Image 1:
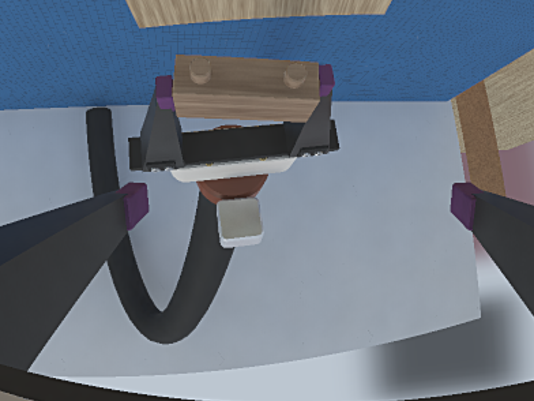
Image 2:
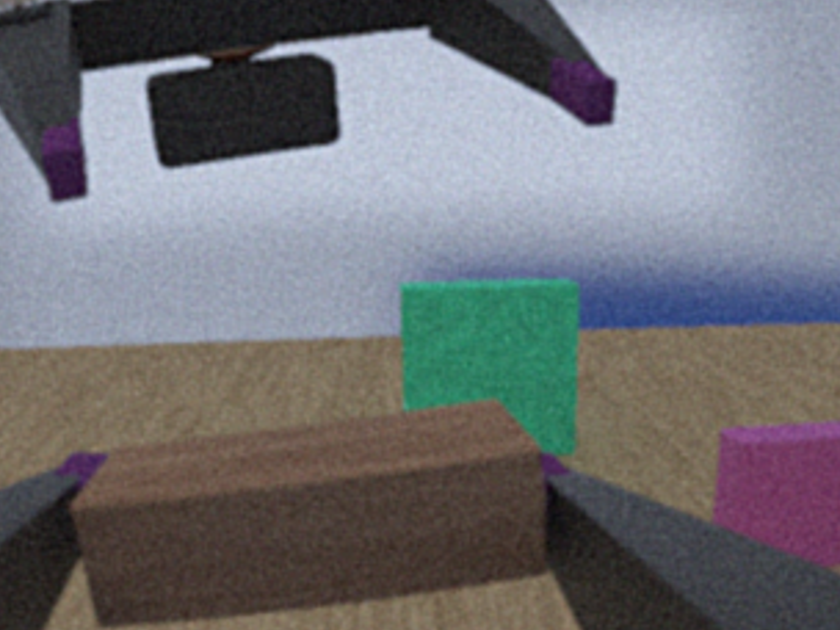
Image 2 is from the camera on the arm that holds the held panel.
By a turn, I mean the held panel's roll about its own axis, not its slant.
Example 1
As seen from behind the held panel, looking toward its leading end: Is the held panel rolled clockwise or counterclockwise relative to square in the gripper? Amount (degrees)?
7.6° counterclockwise
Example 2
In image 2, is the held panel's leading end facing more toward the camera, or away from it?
Away
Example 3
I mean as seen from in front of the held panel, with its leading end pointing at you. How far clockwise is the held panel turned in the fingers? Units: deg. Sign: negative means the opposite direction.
7.6
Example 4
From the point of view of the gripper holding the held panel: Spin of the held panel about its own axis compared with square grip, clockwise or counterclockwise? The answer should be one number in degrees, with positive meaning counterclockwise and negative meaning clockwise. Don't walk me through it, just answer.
7.6
